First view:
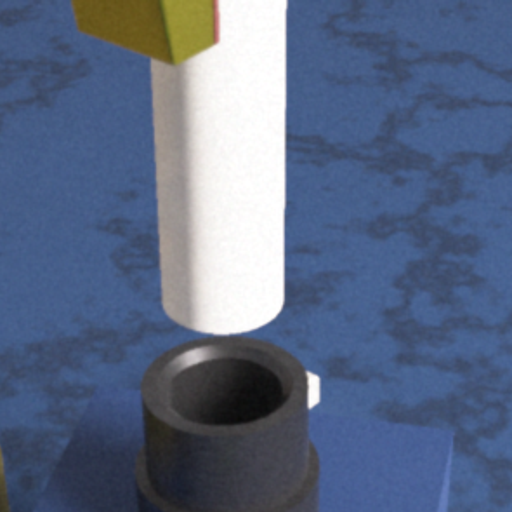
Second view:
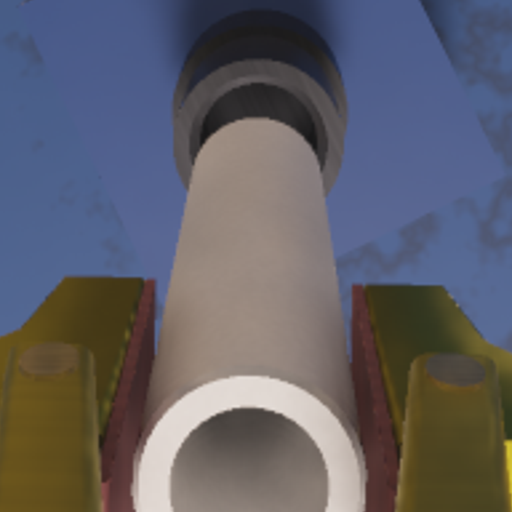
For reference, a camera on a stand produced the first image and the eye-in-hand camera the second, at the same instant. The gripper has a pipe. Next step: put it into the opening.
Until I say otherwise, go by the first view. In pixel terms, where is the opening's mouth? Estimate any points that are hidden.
[224, 383]

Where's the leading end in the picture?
[222, 299]

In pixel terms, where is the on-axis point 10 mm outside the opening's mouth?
[223, 334]

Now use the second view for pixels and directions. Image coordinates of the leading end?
[256, 183]

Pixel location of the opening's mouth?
[258, 144]

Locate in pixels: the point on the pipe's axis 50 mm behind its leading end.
[251, 378]

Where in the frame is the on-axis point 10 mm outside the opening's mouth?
[257, 166]

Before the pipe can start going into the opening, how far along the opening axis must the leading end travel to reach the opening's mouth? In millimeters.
16.8 mm

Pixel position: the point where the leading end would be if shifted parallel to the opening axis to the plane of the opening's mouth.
[258, 144]

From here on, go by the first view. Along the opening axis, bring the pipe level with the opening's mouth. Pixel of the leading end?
[224, 383]

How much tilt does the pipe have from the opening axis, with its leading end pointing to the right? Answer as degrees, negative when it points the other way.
0

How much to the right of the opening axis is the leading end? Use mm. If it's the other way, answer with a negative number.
0.0

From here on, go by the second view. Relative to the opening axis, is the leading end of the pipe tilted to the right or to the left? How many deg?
0°
